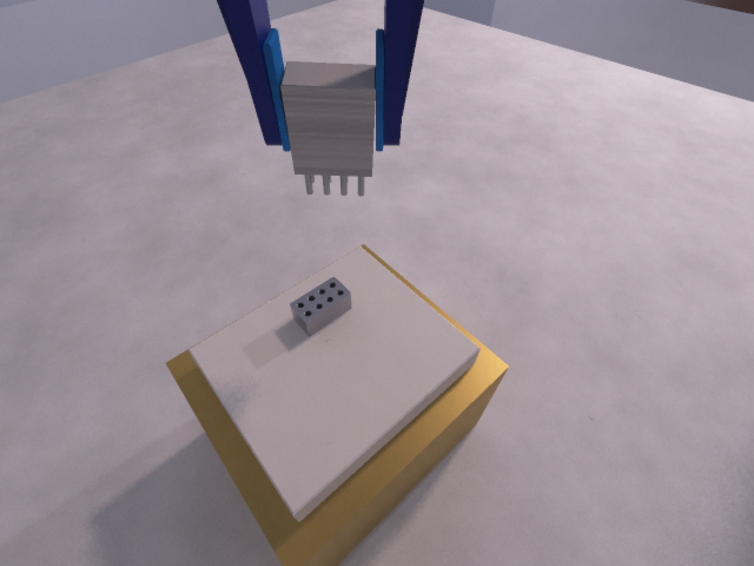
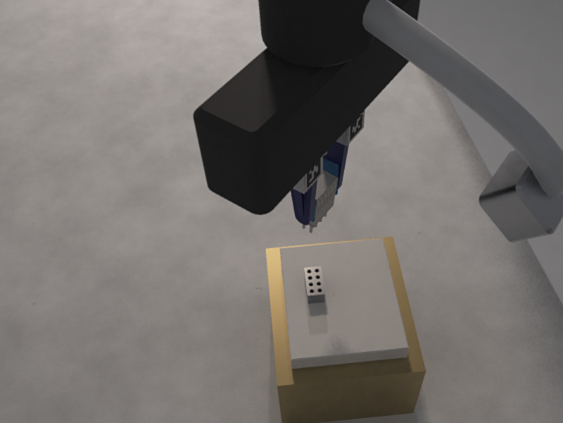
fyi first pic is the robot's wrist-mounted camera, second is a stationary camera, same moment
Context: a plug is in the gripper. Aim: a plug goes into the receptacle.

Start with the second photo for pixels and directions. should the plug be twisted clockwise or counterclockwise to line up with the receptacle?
counterclockwise
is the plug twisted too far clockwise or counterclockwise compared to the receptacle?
clockwise
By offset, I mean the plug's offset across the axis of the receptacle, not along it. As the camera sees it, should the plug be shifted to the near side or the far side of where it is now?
the near side
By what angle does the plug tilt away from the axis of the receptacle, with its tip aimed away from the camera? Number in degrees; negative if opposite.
0.7
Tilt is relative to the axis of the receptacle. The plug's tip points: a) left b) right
a
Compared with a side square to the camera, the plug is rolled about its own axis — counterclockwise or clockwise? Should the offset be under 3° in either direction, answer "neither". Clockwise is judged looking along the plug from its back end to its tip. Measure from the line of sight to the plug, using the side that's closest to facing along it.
clockwise
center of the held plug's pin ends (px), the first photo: (336, 187)
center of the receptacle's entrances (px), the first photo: (320, 298)
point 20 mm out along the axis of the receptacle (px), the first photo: (314, 263)
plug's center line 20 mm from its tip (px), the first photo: (332, 128)
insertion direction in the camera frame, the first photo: [0.00, 0.64, 0.77]
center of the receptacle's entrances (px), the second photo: (314, 280)
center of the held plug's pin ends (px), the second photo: (314, 221)
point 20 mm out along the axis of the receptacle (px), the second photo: (314, 263)
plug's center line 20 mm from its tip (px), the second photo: (317, 200)
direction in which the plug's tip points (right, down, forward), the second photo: [-0.05, 0.62, 0.78]
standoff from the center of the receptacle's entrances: 47.8 mm
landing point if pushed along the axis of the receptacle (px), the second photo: (314, 266)
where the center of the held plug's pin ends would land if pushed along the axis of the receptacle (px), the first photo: (345, 286)
